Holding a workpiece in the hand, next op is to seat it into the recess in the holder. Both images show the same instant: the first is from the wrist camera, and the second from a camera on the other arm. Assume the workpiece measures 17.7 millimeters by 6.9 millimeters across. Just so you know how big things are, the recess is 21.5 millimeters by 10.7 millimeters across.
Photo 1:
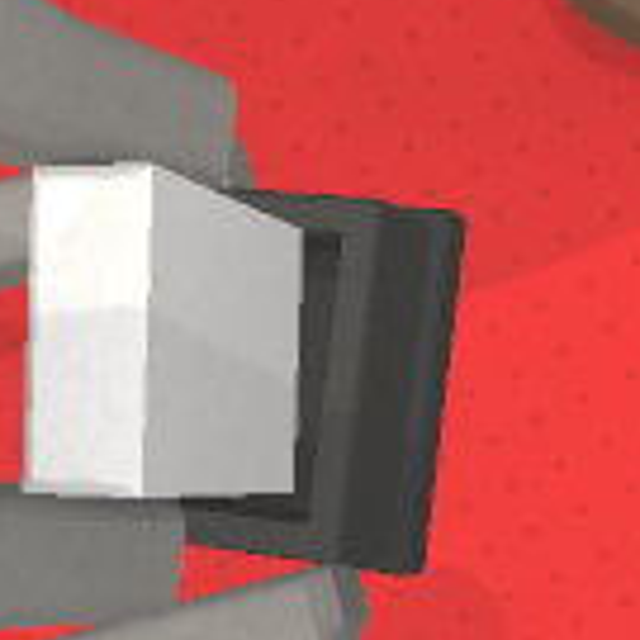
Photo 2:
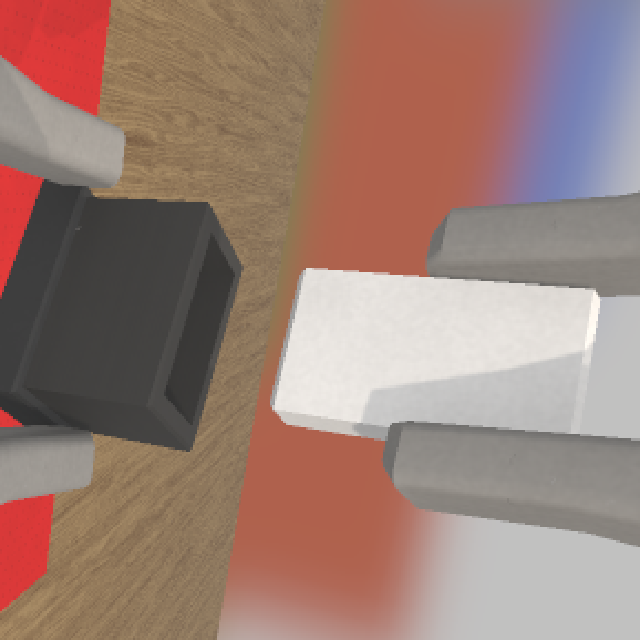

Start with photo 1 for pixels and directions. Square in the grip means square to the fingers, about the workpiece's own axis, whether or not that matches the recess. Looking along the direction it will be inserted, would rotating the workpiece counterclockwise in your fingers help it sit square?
No

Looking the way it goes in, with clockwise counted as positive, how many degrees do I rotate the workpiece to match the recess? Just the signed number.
+5

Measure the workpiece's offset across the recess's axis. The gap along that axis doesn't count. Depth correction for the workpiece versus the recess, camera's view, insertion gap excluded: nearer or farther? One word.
farther

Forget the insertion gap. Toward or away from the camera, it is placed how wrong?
Too much toward the camera

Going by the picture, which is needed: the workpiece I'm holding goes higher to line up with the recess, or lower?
lower

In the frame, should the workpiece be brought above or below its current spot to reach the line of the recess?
Below
